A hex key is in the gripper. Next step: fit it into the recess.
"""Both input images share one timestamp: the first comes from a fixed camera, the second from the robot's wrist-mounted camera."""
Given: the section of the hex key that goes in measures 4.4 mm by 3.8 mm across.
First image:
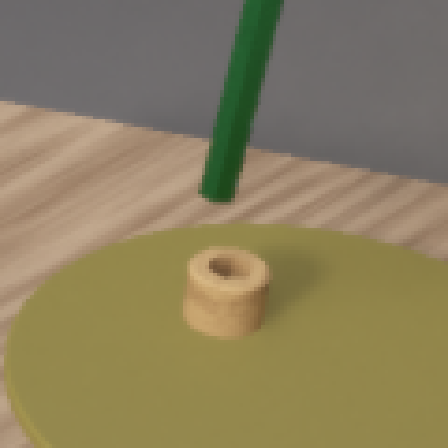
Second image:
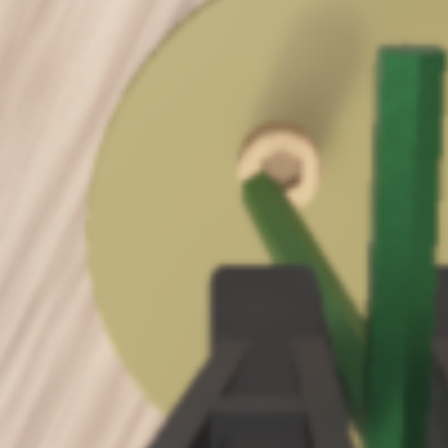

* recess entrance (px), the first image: (230,267)
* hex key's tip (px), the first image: (216,195)
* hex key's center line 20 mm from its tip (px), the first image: (257,29)
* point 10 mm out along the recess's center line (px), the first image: (242,187)
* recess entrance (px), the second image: (281,172)
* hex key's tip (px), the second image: (260,190)
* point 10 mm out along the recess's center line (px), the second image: (286,194)
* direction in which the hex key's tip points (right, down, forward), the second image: [-0.08, -0.32, 0.94]
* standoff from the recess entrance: 8.4 mm
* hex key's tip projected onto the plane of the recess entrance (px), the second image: (256,171)
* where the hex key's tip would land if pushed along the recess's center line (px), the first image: (206,262)
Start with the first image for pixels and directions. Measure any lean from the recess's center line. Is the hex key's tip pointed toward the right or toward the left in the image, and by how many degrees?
Toward the left, 4°
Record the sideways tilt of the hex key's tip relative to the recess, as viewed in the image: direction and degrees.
Left, 4°
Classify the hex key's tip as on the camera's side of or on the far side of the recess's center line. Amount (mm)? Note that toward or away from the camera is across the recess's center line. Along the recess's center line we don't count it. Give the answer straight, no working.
far side, 0.3 mm
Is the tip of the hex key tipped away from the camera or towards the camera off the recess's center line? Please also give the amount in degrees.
0°
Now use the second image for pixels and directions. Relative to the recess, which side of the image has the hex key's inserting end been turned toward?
Left
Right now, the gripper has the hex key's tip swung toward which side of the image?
Left
